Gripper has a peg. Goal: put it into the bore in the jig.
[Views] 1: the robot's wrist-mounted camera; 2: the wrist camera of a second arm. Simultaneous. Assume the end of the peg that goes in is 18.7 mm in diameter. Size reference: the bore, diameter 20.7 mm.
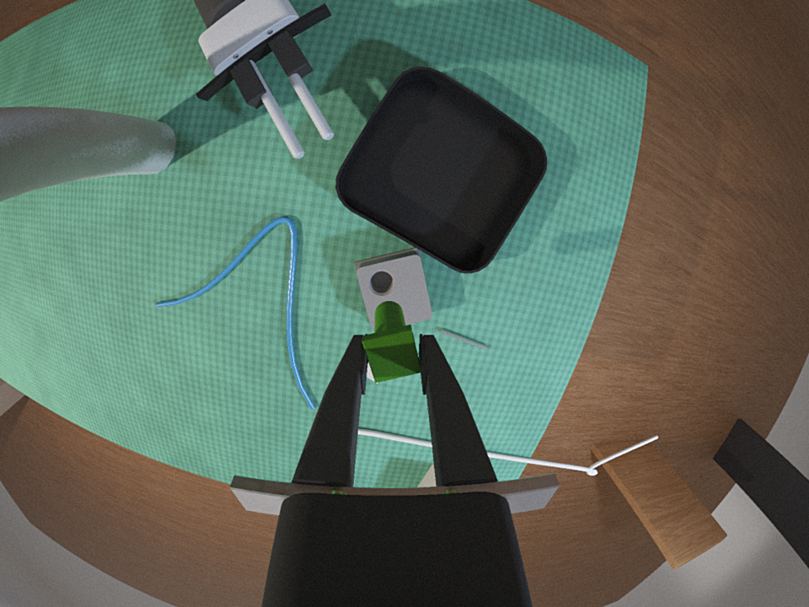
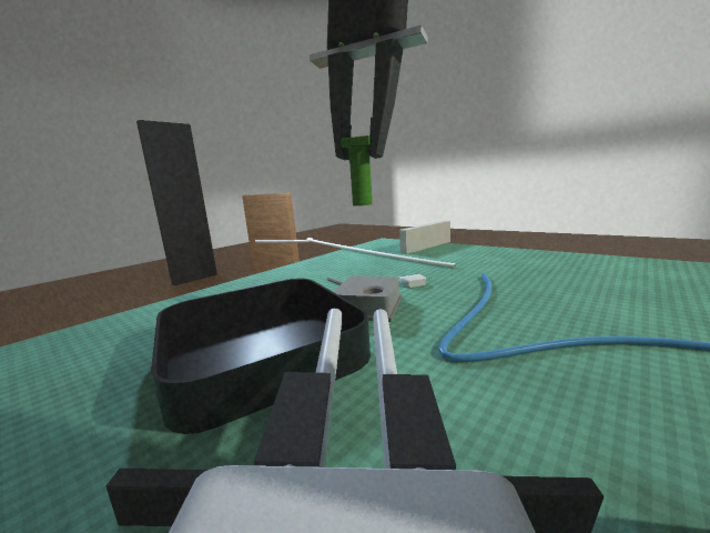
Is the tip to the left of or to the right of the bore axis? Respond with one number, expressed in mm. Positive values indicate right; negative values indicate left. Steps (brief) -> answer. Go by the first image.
Tip at [389, 314], bore at [381, 282]
Gap along the axis ≈ 85.1 mm
Pushed straight in, it lands at [386, 280]
Its miss has a component of 4.4 px right
Scale that way ≈ 1.11 px/mm
Offset = 4.4 / 1.11 = 4.0 mm
So: 4.0
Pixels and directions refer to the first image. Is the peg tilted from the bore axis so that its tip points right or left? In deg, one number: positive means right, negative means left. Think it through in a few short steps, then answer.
Tip at [389, 314]
50 mm back along its center line: [392, 349]
If it were straight, that would be at [392, 349]
The difference has a component of 0.0 px left
At about 1.94 px/mm, that's 0.0 / 1.94 = 0.0 mm
Its back end leans asin(0.0 / 50) = 0° that way
So: 0
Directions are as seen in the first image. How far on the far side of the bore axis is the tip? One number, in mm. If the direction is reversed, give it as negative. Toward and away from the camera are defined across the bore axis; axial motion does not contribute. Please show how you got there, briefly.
The first image: tip at [389, 314], bore at [381, 282]
The second image: tip at [362, 205], bore at [372, 289]
Let g be the gap along the axis, d the offset away from the first image's camera, and s the offset to the right in the first image
s ≈ 3.9 mm
In the first image it looks 20.7 mm out along the axis: 0.27 g + 0.96 d - 0.02 s = 20.7
In the second image it looks 80.3 mm out along the axis: 0.94 g + 0.3 d + 0.14 s = 80.3
Solving: g = 85.6 mm, d = -2.4 mm
So: -2.4
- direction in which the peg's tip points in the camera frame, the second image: [0.07, 0.97, 0.24]
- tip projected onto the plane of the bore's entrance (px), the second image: [368, 290]
